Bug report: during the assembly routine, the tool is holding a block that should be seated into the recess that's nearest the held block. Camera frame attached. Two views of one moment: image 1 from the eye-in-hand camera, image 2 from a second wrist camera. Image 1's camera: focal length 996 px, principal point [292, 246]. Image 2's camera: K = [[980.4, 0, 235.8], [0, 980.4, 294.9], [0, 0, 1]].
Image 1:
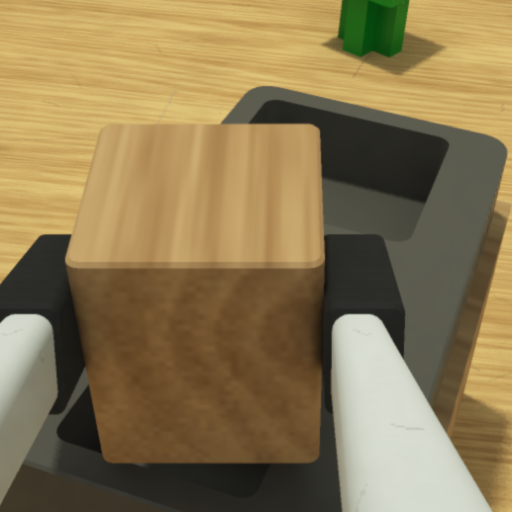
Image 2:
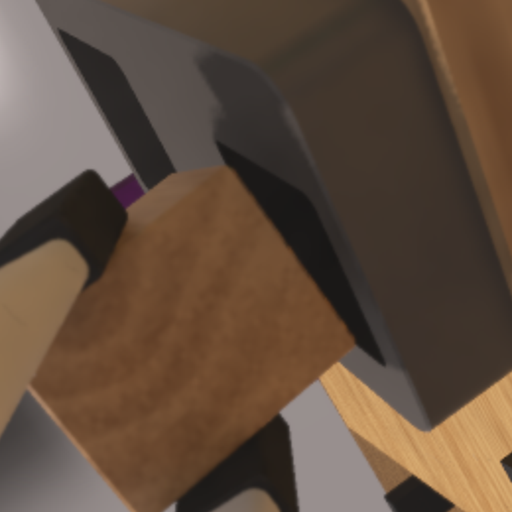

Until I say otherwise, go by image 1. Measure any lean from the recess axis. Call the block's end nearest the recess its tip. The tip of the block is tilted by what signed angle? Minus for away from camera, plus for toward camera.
-3.2°
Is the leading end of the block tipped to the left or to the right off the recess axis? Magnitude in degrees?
Right, 4.7°
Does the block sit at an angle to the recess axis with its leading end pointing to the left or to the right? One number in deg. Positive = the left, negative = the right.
-4.7
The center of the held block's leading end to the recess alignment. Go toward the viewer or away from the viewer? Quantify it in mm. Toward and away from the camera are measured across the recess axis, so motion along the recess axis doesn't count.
Away, 2.9 mm
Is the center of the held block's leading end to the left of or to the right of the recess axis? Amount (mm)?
Right, 3.4 mm
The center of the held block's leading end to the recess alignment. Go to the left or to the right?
Left
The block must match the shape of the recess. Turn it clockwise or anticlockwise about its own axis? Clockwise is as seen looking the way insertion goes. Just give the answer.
Clockwise
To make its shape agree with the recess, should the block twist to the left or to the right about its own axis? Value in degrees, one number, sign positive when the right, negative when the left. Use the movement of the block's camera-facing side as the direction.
-18.6
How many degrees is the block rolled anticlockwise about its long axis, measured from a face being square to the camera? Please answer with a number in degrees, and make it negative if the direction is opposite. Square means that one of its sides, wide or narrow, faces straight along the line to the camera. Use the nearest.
-6.4
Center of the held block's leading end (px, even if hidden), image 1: [216, 384]
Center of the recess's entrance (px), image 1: [192, 395]
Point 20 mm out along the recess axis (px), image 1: [195, 289]
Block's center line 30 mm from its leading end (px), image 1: [204, 216]
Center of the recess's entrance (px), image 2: [298, 250]
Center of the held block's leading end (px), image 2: [259, 252]
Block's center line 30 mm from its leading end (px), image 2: [84, 395]
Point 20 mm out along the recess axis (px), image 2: [179, 331]
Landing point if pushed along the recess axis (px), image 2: [291, 230]
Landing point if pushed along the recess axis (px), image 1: [215, 411]
